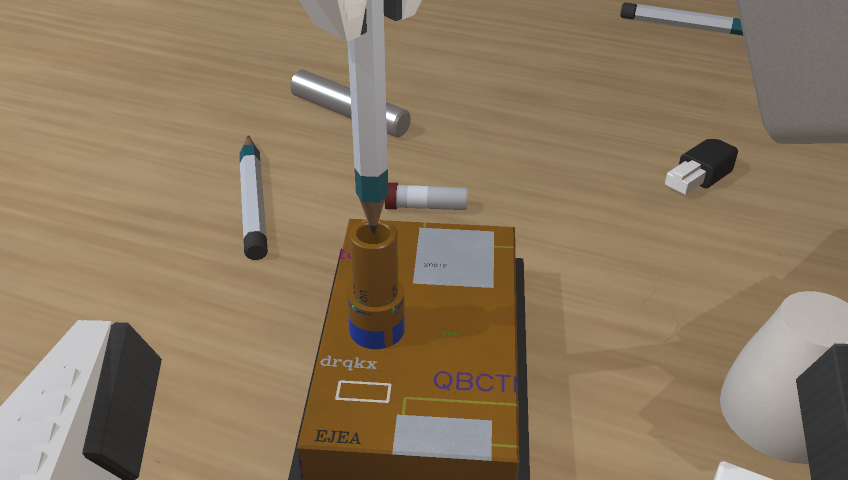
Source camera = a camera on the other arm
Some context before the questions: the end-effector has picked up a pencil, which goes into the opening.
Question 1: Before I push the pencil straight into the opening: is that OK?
Yes. It's lined up and straight, so push it straight in.
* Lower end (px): [373, 232]
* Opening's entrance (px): [373, 232]
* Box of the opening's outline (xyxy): [357, 222, 390, 243]
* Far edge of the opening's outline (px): [373, 222]
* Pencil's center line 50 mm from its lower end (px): [367, 89]
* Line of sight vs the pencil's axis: 52°
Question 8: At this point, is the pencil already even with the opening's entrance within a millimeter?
Yes
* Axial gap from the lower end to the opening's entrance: 0.2 mm
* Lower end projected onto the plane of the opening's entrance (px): [373, 232]
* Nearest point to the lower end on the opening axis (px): [373, 232]
